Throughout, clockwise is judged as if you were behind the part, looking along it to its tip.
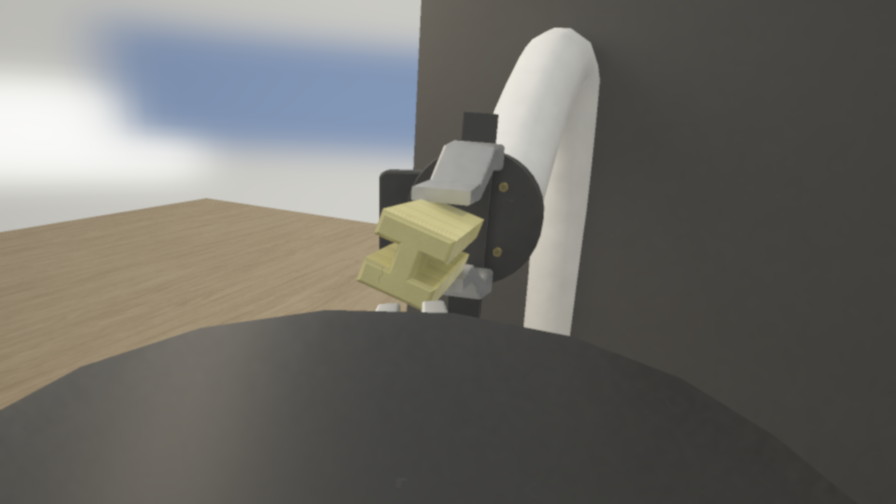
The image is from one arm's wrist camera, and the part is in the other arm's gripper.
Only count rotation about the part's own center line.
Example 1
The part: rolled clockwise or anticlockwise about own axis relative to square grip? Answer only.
anticlockwise
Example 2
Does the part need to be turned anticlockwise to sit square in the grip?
no
